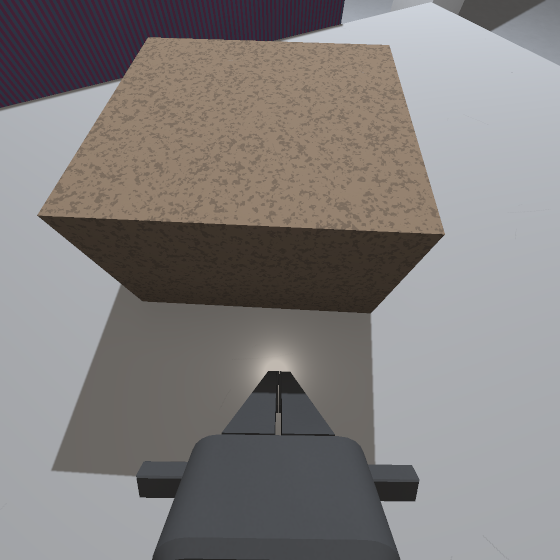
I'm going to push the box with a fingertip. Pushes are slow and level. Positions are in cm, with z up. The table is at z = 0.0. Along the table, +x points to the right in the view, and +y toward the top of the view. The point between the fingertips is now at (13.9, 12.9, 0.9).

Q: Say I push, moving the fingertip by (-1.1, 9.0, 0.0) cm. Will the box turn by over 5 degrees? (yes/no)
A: no

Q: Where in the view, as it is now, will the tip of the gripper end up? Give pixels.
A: (264, 245)

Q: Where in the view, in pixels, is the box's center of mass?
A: (261, 177)

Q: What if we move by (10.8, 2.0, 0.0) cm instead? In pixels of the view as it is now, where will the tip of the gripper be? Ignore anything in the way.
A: (456, 339)

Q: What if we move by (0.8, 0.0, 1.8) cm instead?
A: (293, 370)

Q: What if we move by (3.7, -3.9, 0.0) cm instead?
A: (352, 455)
